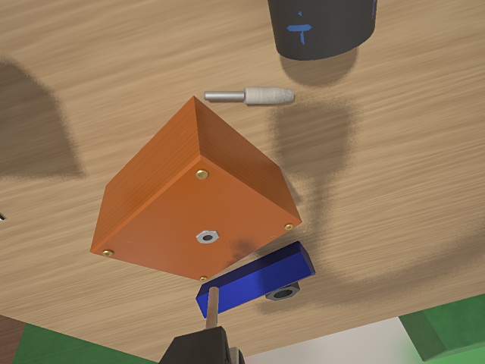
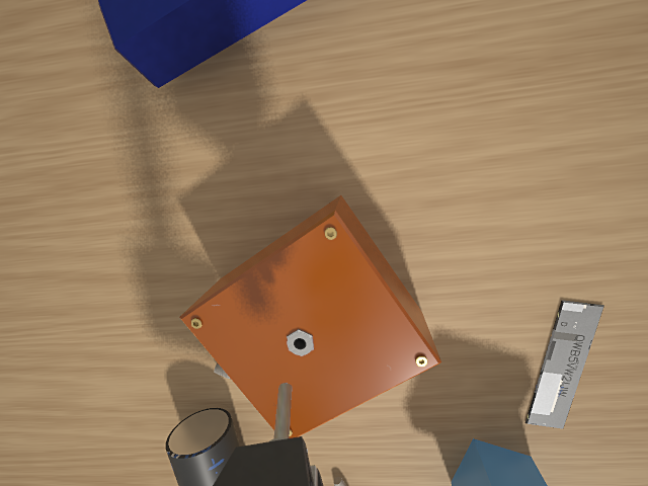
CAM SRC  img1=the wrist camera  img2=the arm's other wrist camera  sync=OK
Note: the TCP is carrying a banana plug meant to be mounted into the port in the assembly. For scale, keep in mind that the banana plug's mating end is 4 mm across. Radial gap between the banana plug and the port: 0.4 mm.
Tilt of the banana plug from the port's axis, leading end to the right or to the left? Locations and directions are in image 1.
right

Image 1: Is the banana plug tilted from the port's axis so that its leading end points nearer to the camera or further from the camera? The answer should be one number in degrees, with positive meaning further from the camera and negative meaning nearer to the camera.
15
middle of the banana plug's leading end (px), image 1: (214, 288)
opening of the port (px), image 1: (207, 237)
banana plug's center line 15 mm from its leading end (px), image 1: (211, 325)
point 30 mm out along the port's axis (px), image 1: (214, 304)
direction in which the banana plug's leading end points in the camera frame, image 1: [-0.03, -0.52, 0.86]
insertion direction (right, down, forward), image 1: [-0.18, -0.71, 0.68]
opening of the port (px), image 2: (299, 343)
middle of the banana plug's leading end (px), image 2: (285, 385)
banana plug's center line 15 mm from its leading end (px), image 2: (281, 434)
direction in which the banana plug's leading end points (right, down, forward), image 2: [-0.03, -0.52, 0.86]
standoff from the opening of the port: 24.0 mm
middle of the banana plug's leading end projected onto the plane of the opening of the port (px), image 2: (298, 343)
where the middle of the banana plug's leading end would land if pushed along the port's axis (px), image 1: (208, 237)
